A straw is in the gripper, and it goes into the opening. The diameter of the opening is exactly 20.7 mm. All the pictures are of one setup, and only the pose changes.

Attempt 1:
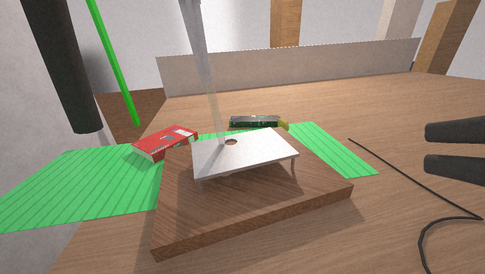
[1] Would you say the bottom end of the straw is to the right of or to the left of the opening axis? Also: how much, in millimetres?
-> left, 14 mm

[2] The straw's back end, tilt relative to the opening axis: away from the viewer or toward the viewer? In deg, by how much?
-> toward, 13 deg

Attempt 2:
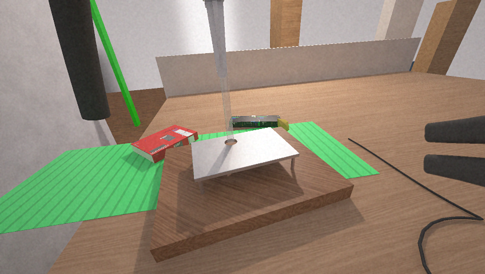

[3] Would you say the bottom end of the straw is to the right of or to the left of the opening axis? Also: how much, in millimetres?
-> 0 mm

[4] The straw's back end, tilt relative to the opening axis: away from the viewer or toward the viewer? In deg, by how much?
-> 0 deg

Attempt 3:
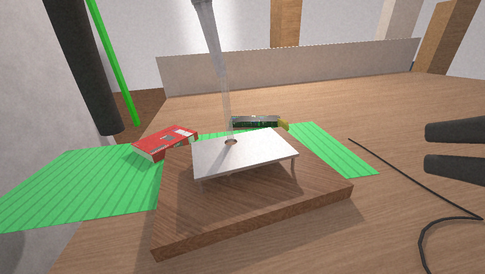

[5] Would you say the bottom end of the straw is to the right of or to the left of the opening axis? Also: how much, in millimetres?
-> 0 mm

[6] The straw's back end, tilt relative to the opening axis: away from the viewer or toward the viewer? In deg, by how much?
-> 0 deg

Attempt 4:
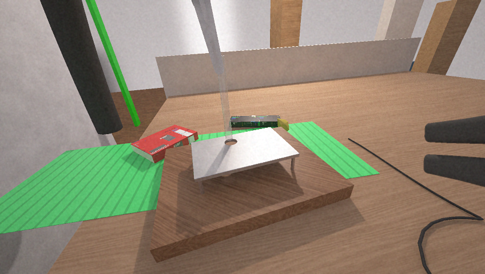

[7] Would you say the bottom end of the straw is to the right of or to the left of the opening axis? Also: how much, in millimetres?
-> left, 2 mm

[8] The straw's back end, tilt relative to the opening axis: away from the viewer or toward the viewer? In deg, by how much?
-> 0 deg
